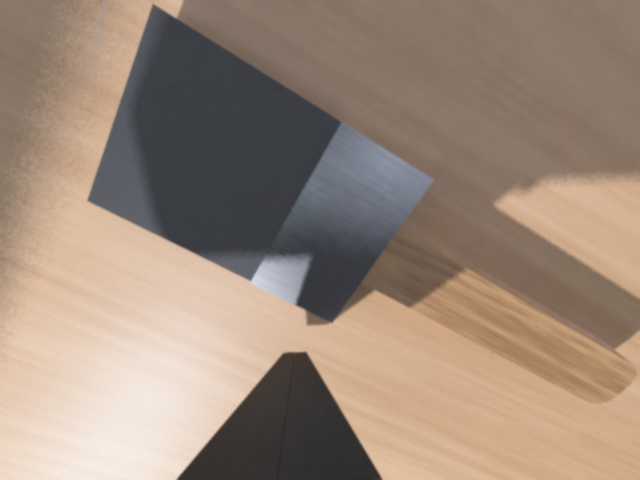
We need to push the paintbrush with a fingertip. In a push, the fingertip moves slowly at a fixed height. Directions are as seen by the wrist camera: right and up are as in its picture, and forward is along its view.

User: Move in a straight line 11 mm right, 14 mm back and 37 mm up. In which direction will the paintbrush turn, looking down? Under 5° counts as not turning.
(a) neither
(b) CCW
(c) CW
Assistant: c
